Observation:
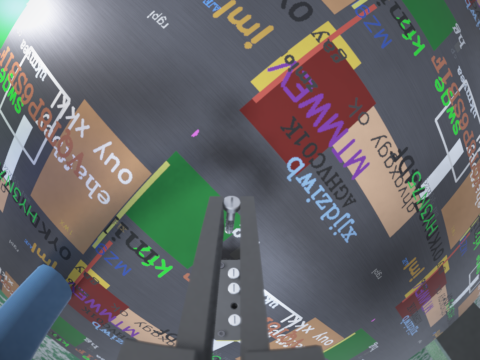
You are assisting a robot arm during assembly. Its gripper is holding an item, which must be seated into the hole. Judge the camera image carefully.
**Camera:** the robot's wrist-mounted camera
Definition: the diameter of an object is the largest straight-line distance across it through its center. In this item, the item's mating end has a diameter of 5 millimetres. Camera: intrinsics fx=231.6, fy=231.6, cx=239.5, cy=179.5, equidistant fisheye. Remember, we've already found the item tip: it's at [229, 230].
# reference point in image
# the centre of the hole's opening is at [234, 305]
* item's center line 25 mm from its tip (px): [231, 203]
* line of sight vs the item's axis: 35°
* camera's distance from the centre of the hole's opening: 19.9 cm
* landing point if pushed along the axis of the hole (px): [231, 269]

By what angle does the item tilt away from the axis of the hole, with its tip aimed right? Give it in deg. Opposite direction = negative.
-5

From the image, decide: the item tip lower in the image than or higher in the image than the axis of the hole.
higher

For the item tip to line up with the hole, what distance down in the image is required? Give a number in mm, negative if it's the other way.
33.2

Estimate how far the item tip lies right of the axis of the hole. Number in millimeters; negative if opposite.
-2.7

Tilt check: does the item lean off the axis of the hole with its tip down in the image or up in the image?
down

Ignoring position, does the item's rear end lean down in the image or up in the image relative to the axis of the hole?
up
